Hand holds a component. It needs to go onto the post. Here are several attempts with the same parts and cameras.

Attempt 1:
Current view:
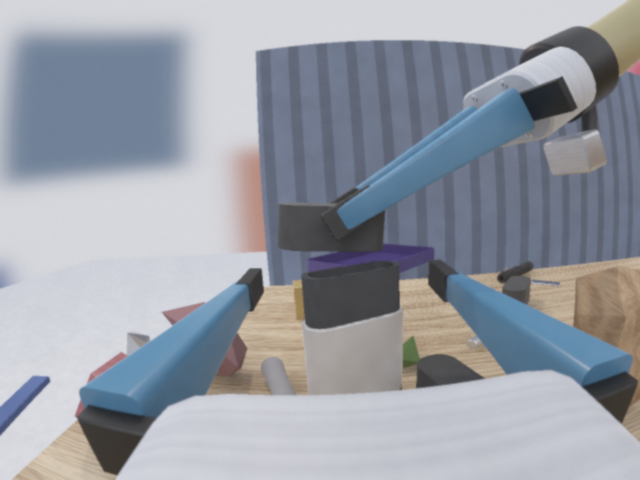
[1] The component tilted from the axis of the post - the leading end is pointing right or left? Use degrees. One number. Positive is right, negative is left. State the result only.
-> -6
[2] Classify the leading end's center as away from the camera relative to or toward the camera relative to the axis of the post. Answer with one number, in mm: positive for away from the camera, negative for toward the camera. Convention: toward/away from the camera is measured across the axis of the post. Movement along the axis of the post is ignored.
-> +20.5
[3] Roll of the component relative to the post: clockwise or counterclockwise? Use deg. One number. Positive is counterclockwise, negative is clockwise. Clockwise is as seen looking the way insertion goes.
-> -17
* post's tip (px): [352, 269]

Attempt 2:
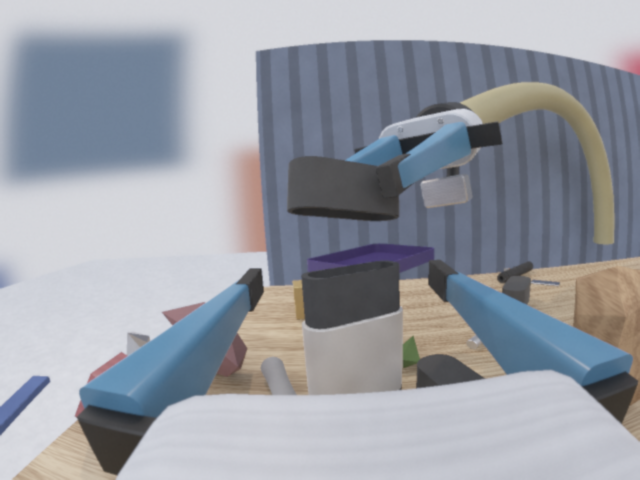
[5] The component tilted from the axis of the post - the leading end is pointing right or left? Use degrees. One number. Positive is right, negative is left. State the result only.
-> -3
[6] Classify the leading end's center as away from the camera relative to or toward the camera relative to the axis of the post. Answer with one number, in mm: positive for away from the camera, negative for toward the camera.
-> +2.4
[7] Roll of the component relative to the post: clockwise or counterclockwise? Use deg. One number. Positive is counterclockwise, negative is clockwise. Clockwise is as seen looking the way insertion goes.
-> -1
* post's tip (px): [352, 269]

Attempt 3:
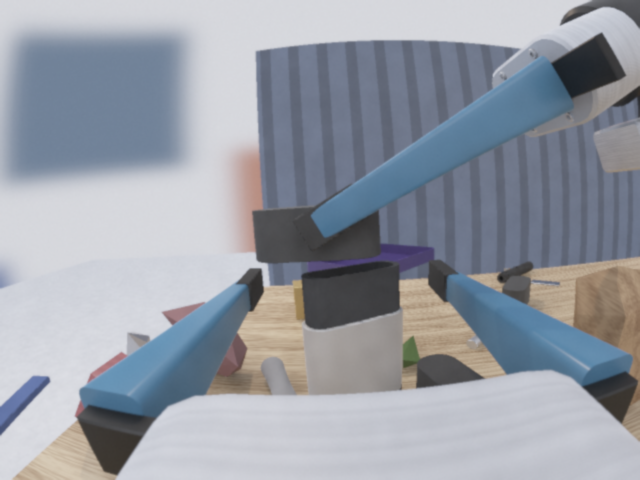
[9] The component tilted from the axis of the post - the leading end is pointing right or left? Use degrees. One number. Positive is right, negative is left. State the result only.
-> 0
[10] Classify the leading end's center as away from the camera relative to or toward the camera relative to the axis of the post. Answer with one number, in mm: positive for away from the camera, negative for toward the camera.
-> -7.6
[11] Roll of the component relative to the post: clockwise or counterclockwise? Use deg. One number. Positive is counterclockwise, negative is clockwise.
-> -28
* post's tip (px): [352, 269]

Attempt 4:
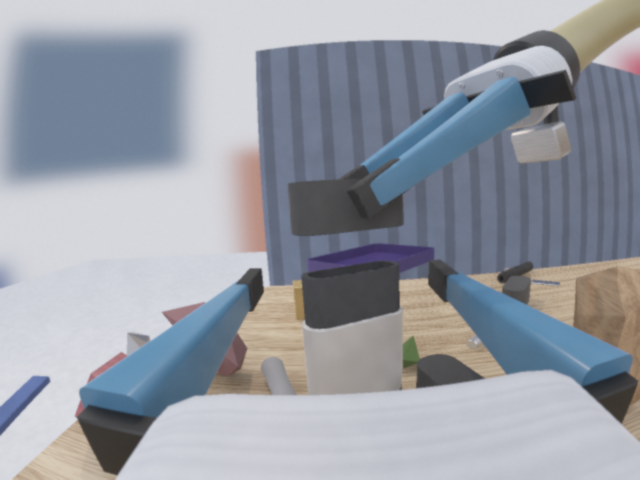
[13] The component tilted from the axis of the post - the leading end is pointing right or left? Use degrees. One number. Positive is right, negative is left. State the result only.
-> 0
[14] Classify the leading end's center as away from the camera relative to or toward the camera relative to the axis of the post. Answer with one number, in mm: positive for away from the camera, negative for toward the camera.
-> 0.0
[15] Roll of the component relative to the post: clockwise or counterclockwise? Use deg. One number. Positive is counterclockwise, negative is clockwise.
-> 0
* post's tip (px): [352, 269]

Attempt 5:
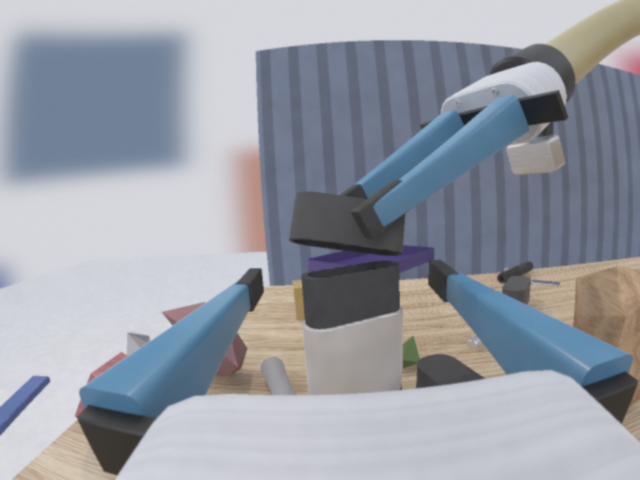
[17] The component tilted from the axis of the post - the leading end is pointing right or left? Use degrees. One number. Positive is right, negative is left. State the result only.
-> -9
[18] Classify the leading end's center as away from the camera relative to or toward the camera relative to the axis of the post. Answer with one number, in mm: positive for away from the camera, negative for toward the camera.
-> +6.1
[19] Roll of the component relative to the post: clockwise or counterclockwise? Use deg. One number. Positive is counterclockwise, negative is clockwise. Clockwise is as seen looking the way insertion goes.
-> -20
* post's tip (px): [352, 269]

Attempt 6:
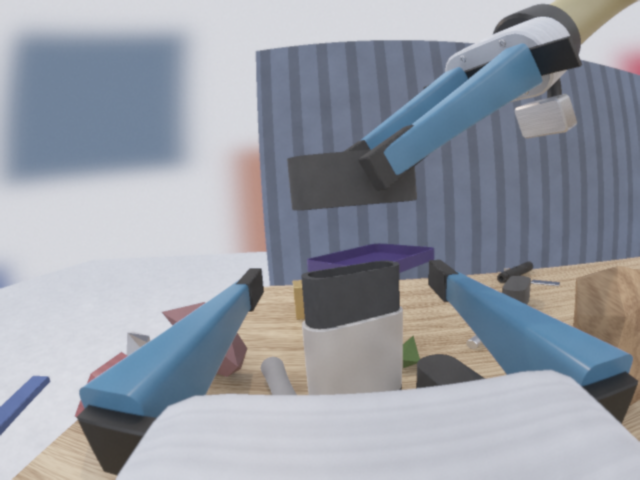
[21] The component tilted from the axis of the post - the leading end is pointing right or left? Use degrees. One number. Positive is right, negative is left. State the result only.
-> +1
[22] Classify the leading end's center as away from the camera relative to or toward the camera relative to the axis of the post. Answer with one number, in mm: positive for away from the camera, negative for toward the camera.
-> -6.1
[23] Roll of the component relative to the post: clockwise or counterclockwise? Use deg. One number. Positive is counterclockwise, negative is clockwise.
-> -23
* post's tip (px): [352, 269]

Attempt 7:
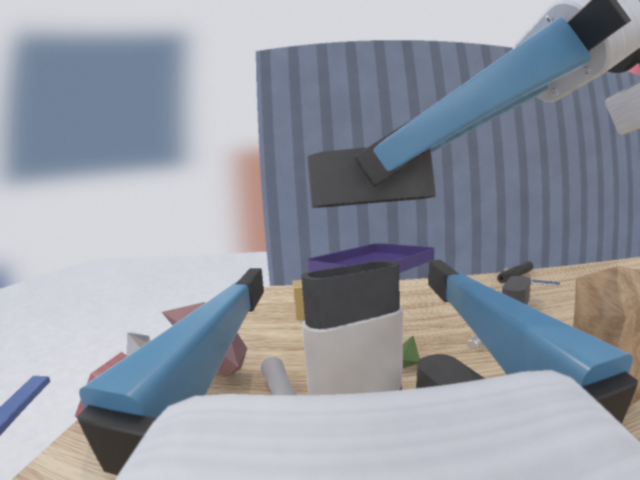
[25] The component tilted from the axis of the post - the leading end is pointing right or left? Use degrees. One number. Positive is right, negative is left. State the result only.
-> +2
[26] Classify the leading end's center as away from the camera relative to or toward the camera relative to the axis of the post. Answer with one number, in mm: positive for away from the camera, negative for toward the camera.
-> -4.9
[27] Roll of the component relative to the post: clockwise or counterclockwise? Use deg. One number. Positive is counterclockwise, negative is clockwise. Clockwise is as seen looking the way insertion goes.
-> -28
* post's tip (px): [352, 269]

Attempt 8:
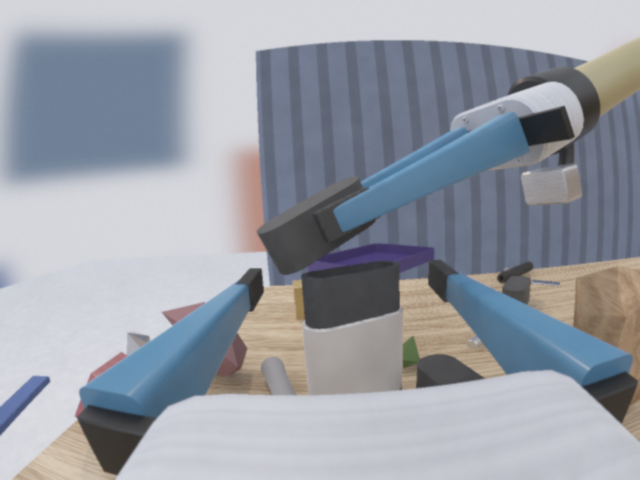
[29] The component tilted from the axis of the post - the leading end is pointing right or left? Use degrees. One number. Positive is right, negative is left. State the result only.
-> +21
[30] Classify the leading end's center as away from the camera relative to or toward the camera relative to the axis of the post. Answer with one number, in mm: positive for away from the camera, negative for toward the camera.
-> +7.7
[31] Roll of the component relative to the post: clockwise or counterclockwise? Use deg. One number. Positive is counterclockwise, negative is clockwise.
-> -3
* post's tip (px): [352, 269]
